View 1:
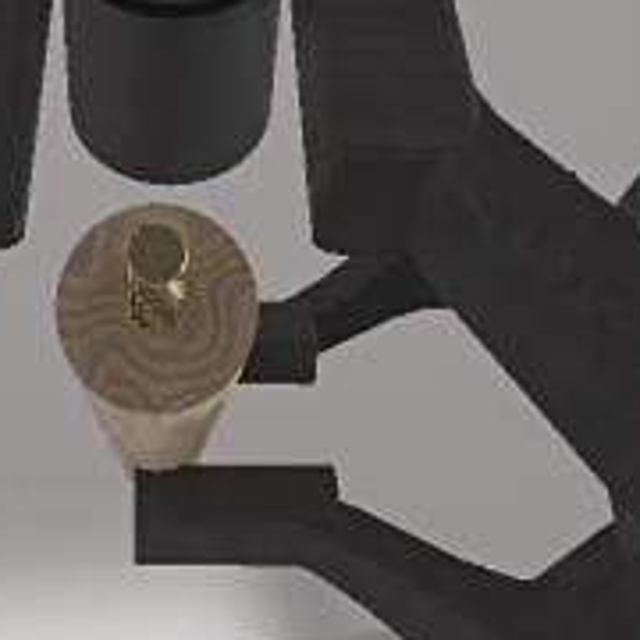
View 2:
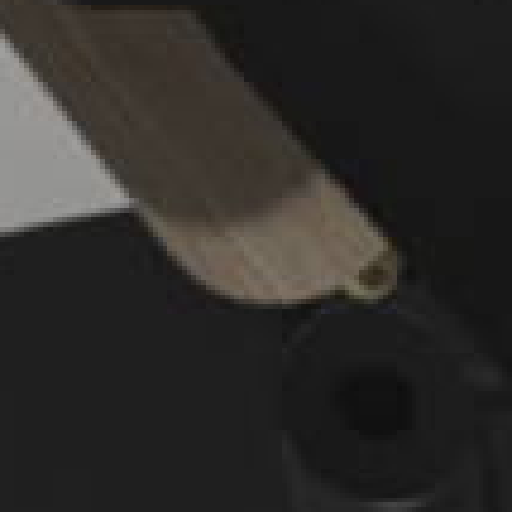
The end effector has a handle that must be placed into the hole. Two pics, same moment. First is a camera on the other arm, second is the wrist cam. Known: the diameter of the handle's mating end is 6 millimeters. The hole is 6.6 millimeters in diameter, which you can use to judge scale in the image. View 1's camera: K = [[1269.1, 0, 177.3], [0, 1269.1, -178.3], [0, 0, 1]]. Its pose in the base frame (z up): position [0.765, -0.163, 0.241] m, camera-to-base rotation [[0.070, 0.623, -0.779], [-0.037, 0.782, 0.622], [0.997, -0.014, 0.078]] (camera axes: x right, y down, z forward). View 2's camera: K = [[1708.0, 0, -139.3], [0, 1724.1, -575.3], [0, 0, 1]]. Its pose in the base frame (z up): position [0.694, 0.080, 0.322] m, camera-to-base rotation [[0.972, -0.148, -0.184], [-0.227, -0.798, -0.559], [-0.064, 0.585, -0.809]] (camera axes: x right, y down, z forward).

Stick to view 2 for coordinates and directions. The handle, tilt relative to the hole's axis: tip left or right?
Right
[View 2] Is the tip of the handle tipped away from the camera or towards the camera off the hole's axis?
Away
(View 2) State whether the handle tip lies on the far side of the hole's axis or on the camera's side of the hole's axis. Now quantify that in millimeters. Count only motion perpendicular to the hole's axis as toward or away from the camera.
1.1 mm to the far side
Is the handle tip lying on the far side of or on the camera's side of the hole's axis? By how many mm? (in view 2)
1.1 mm to the far side
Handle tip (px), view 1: (156, 253)
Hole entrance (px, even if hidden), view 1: (170, 103)
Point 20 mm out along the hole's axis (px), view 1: (167, 241)
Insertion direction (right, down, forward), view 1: [0.01, -0.78, -0.62]
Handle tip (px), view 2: (364, 262)
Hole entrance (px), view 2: (374, 399)
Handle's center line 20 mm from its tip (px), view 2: (270, 141)
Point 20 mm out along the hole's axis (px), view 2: (360, 283)
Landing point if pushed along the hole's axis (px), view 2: (378, 386)
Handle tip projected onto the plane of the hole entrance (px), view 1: (157, 109)
